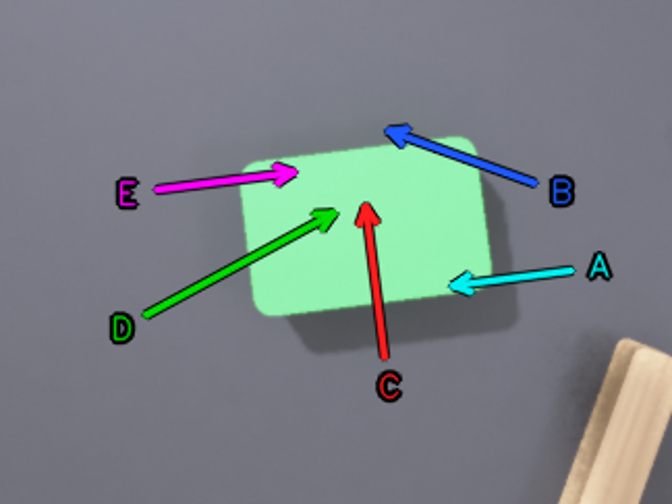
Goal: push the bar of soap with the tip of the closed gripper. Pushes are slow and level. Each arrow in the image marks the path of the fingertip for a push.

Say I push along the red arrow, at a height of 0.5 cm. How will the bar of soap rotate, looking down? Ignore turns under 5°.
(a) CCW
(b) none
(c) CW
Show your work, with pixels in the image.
The push goes from (384, 357) to (365, 206).
In the image, it goes mostly up.
The center of mass is at (366, 225).
The push's line passes through the center of mass.
Pushing up, through the center of mass, slides it with almost no turn.
Answer: b
